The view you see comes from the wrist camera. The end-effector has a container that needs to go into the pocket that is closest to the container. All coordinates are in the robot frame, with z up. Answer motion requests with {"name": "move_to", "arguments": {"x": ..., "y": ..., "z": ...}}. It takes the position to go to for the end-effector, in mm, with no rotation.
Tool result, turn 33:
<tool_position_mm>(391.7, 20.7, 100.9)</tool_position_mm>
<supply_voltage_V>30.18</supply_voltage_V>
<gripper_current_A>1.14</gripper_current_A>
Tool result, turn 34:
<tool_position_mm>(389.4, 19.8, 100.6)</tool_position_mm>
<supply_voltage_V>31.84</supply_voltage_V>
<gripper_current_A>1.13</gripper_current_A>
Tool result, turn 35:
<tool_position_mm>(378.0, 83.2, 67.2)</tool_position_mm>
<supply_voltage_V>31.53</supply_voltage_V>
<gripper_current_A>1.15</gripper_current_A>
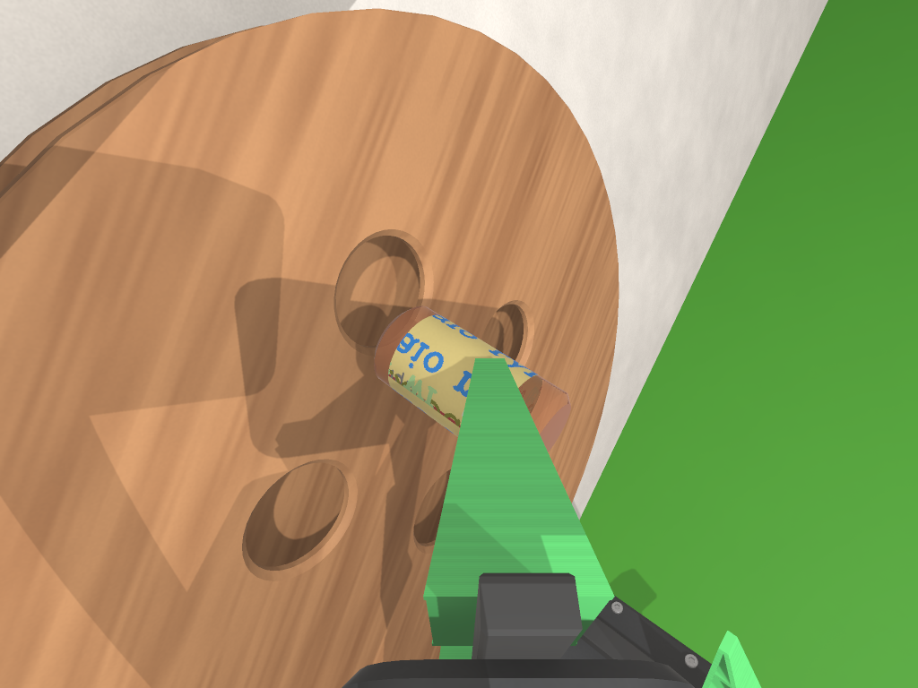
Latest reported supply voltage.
31.53 V

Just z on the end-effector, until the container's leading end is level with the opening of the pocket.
{"name": "move_to", "arguments": {"x": 378.0, "y": 83.2, "z": 56.2}}

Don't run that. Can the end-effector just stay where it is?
{"name": "move_to", "arguments": {"x": 378.0, "y": 83.2, "z": 67.2}}
